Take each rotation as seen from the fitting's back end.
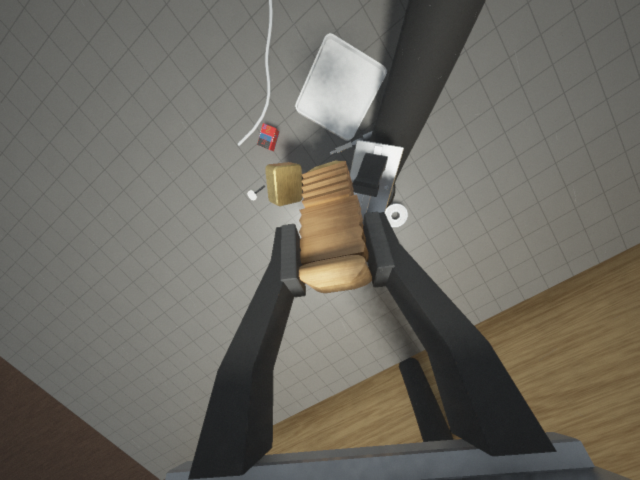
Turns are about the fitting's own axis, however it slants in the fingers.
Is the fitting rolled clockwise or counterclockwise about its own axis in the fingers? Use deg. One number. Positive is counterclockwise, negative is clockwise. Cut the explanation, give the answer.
13
